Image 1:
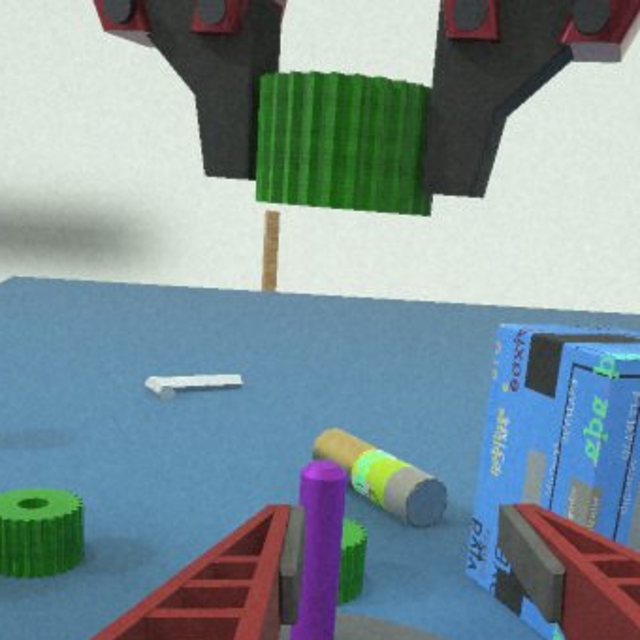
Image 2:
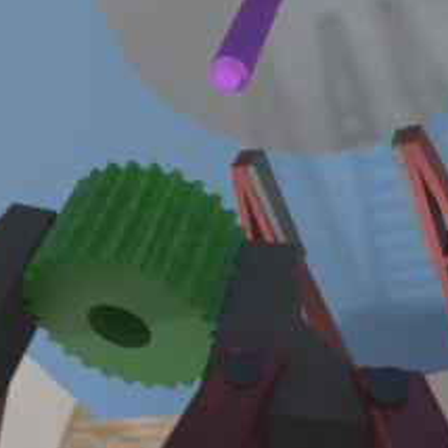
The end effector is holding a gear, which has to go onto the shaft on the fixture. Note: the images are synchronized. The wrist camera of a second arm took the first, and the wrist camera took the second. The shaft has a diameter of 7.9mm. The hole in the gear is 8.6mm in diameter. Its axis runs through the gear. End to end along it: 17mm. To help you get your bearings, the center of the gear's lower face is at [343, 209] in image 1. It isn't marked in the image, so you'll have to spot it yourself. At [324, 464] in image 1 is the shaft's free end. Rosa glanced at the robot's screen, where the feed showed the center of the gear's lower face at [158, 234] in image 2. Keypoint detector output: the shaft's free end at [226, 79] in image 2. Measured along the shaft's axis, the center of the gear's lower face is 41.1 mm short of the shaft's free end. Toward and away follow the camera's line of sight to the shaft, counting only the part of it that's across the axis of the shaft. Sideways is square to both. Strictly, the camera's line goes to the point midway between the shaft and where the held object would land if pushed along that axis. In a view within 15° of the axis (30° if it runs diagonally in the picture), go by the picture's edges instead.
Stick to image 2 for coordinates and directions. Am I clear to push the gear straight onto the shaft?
Yes. It's lined up and straight, so push it straight on.
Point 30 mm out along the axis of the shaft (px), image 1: [337, 282]
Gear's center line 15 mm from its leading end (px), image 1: [351, 103]
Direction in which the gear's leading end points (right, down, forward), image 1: [-0.08, 0.95, 0.30]
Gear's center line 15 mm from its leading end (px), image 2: [124, 314]
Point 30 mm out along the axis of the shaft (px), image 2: [180, 184]
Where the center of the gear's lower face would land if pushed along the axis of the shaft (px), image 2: [226, 79]
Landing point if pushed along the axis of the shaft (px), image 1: [324, 464]

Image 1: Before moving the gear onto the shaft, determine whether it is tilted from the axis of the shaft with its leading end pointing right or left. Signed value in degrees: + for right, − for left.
-0.2

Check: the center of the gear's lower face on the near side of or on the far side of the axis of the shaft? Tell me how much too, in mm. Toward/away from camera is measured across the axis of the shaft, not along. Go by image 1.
0.0 mm

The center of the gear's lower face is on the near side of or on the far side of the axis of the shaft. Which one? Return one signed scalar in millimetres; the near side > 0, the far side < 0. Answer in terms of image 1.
0.0
